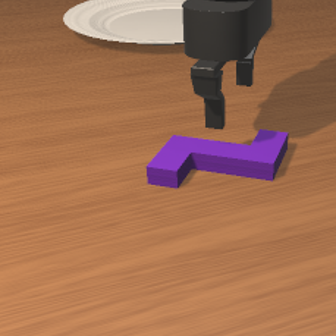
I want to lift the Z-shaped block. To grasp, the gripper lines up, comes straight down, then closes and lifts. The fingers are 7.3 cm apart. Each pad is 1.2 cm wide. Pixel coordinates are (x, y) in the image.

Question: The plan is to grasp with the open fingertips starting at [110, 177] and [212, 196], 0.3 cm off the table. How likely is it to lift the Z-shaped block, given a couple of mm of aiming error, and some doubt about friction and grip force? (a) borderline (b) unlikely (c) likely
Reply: a
